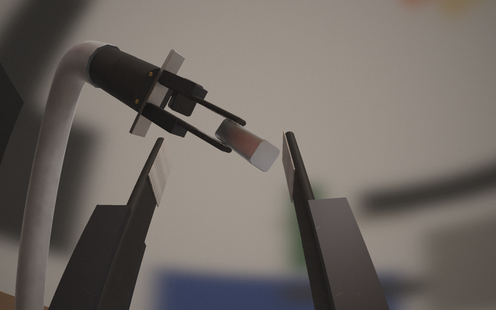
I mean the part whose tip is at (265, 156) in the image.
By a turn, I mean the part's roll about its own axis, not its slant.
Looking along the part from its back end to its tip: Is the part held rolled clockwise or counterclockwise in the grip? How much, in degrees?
6.7 deg counterclockwise

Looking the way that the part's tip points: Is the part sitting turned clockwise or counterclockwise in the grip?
Counterclockwise
